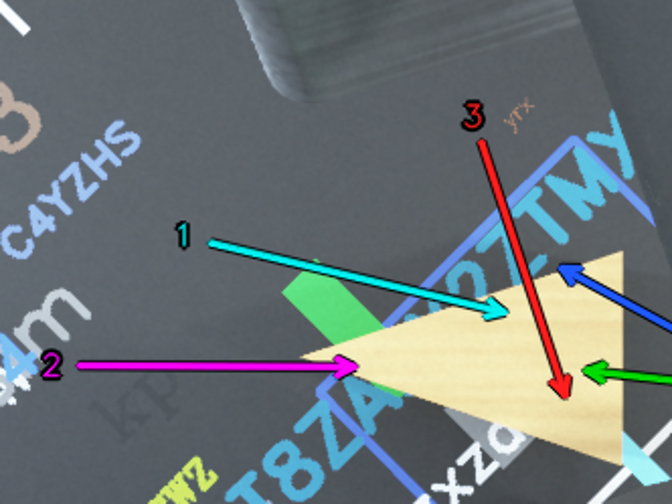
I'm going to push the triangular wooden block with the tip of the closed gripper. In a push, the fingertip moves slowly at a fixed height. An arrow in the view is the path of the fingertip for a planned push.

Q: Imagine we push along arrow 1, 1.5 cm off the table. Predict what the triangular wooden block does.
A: It slides along with almost no turn.
